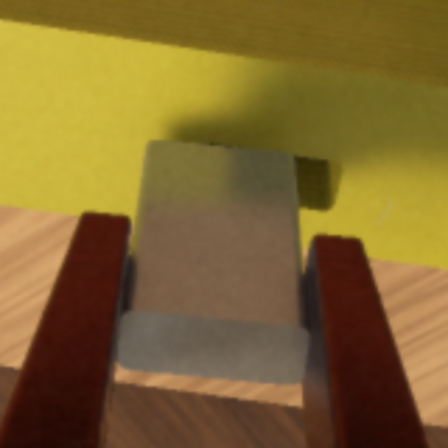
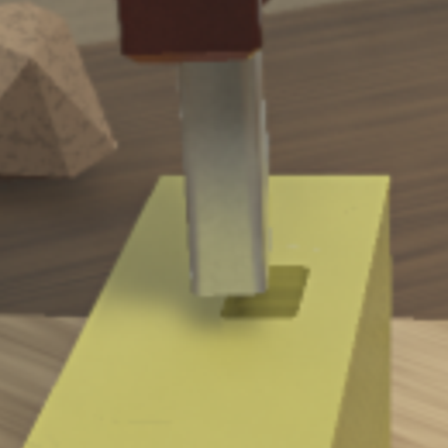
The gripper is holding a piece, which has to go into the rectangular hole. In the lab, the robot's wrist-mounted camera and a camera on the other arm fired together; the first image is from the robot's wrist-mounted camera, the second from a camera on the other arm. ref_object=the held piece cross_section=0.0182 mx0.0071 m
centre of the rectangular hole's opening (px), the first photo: (266, 177)
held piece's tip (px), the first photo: (217, 171)
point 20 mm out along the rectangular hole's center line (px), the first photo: (269, 275)
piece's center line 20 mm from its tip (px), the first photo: (215, 267)
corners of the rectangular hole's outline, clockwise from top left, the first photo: (197, 141), (345, 162), (333, 213), (188, 191)
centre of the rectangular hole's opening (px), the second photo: (266, 291)
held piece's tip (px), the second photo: (232, 267)
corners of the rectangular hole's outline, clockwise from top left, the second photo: (237, 265), (311, 265), (296, 319), (218, 319)
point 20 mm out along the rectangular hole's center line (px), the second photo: (261, 92)
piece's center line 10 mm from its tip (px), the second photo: (226, 166)
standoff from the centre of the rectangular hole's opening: 4 mm
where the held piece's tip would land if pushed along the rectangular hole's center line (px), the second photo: (234, 310)
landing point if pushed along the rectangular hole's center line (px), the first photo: (218, 152)
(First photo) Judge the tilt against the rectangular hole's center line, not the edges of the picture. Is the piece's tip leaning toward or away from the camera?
It's leaning away from the camera.
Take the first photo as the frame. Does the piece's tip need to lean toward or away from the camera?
It needs to lean toward the camera.
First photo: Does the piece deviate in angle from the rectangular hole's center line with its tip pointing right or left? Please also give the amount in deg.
0 deg
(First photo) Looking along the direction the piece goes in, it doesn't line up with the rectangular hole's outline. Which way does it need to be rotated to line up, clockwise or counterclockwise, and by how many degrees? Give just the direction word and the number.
clockwise 3
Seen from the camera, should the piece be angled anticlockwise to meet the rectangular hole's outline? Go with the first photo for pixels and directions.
No
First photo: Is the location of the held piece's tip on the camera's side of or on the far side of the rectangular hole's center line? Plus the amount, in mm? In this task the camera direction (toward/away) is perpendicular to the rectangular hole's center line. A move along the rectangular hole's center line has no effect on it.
4 mm to the camera's side
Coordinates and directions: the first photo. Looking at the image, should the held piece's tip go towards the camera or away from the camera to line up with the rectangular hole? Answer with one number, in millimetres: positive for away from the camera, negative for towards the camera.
4
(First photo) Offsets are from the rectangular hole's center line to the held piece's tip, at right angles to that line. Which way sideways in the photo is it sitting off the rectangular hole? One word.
left
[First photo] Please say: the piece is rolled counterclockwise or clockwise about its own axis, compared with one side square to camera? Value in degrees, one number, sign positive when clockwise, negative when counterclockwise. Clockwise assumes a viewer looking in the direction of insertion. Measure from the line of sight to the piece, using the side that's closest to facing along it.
5
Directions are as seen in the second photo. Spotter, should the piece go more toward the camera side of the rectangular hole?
No
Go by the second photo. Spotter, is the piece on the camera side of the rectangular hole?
Yes
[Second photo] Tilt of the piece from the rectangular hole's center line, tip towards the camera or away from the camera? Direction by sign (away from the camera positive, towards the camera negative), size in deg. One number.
0
